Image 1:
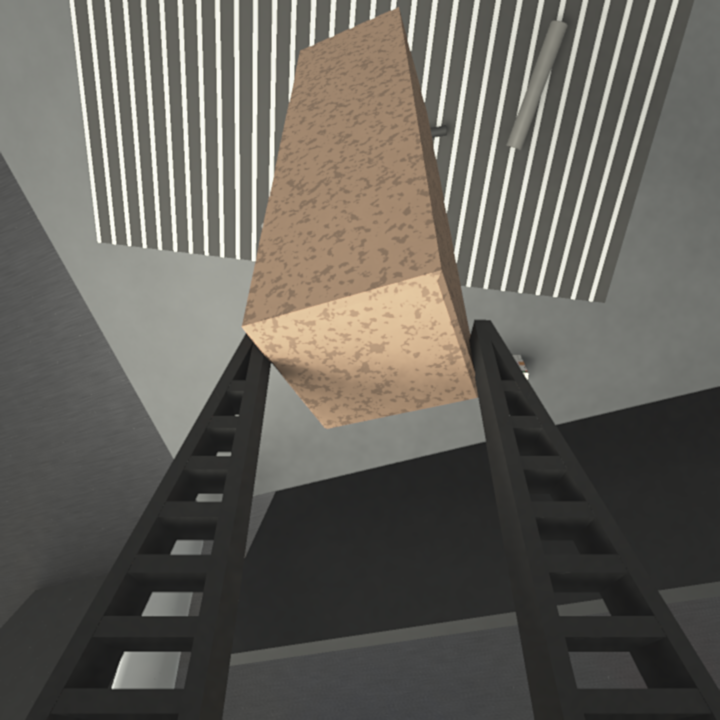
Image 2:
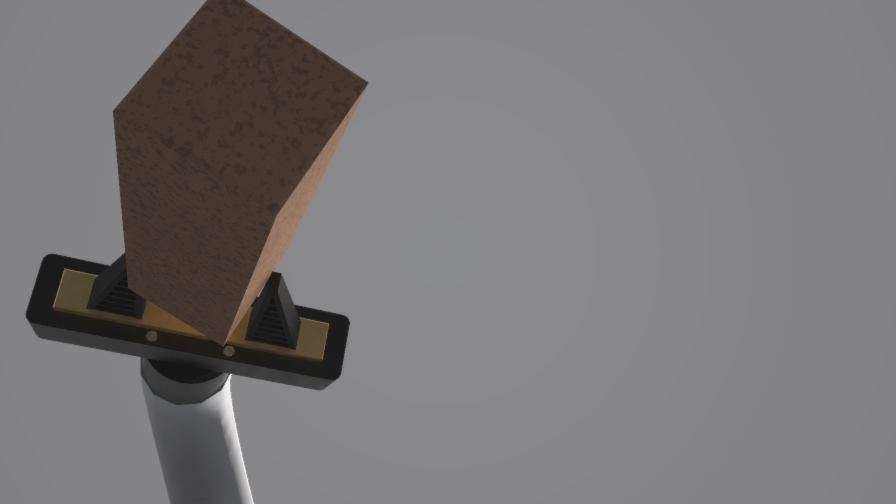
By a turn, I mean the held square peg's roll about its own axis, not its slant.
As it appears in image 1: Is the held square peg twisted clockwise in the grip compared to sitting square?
no

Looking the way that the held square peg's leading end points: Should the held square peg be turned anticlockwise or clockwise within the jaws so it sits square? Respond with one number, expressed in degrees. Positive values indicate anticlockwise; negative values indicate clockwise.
-21

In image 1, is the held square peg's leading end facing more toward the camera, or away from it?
away
